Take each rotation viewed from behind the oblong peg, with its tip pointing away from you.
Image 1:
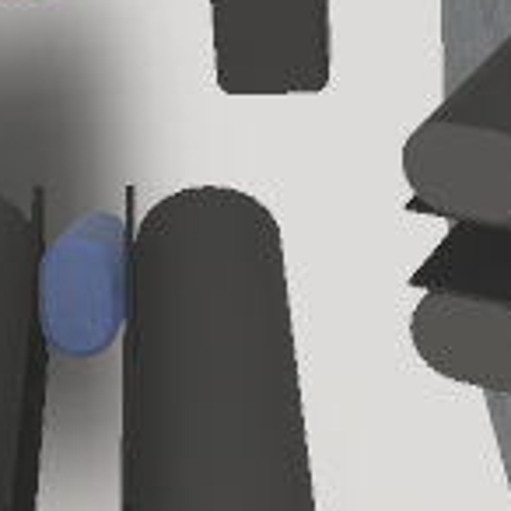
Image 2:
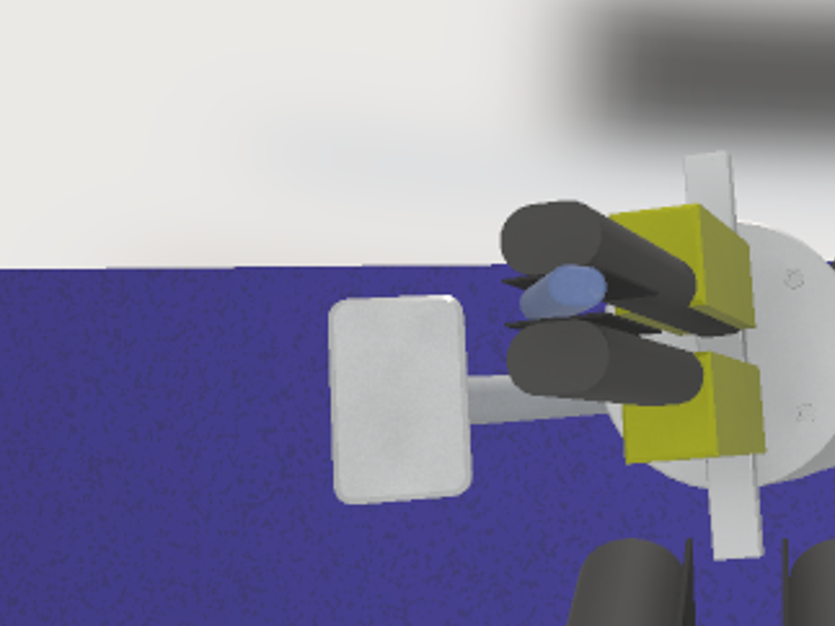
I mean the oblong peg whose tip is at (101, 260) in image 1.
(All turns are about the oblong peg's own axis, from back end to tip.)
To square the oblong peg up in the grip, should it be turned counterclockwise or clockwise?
clockwise
